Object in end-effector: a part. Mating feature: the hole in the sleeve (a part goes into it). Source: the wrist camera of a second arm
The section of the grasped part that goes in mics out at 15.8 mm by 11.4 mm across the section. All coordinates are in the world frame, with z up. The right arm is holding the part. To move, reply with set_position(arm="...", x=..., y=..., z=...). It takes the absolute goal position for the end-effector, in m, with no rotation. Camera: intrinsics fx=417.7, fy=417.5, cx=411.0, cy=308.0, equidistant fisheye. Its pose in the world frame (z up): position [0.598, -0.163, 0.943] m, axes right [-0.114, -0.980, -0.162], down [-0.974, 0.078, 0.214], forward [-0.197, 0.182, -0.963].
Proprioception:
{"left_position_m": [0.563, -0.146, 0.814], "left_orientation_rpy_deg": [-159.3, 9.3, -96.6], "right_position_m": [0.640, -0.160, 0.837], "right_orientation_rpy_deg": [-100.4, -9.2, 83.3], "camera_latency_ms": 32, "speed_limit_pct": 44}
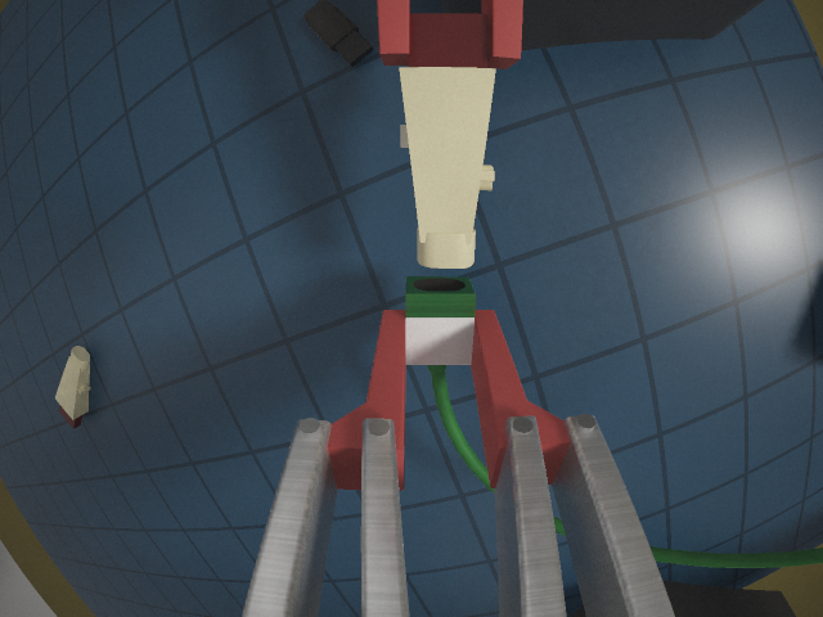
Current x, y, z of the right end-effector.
[0.640, -0.160, 0.837]
